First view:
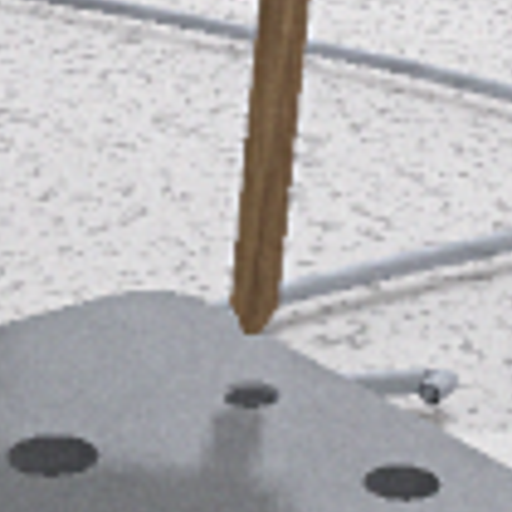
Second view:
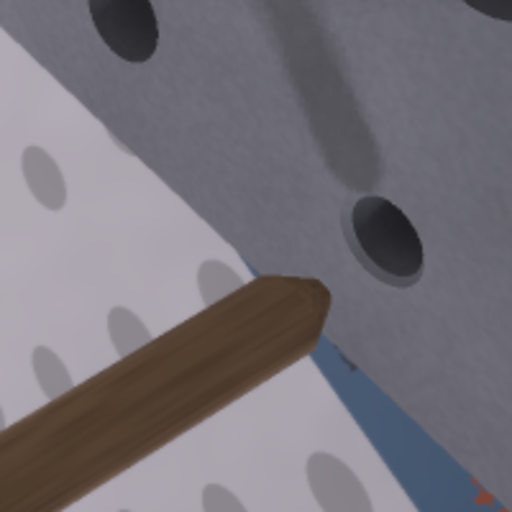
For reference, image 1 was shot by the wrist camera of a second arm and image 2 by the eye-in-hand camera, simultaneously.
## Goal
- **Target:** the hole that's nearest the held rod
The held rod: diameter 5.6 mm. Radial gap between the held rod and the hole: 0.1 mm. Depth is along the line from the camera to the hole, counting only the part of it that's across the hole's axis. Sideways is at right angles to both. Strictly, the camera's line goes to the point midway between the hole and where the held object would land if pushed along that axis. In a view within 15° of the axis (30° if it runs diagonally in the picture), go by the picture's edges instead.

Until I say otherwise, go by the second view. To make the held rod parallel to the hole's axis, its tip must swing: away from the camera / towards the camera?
away
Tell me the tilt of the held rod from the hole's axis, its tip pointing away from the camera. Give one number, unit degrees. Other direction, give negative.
-5.1
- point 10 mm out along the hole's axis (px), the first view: (251, 312)
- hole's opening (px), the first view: (250, 394)
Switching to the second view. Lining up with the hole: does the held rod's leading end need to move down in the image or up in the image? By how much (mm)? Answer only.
up, 1.3 mm
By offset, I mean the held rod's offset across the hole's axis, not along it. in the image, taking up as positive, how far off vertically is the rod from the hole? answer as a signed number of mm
-1.3 mm
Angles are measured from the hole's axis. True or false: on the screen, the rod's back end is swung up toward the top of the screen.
False
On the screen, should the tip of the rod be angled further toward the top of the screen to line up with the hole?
No
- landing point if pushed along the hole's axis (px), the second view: (390, 257)
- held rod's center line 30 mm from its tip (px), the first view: (277, 70)
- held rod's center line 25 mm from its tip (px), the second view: (36, 466)
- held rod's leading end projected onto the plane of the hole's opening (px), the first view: (250, 389)
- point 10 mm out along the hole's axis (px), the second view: (279, 288)
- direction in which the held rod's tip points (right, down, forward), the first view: [-0.10, 0.92, 0.38]
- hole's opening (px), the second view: (381, 238)
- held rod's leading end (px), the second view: (319, 292)
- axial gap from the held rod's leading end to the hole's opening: 7.0 mm
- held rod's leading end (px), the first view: (251, 332)
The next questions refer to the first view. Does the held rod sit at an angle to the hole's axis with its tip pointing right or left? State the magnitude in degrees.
left, 4.2 degrees
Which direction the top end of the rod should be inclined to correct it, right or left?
It should be inclined to the left.
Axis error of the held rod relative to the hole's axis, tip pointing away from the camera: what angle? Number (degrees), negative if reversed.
-4.8
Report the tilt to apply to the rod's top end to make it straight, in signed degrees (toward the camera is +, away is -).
+4.8°
